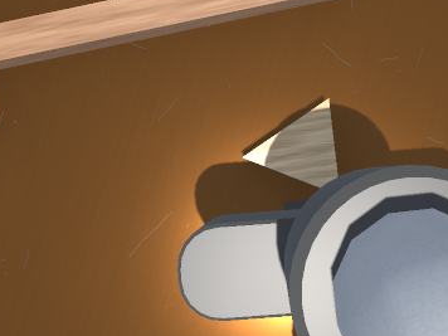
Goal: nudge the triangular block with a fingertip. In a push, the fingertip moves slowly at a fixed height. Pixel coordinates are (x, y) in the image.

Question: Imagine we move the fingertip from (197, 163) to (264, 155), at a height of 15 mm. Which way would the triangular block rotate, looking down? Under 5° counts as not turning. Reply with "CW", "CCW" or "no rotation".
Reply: no rotation
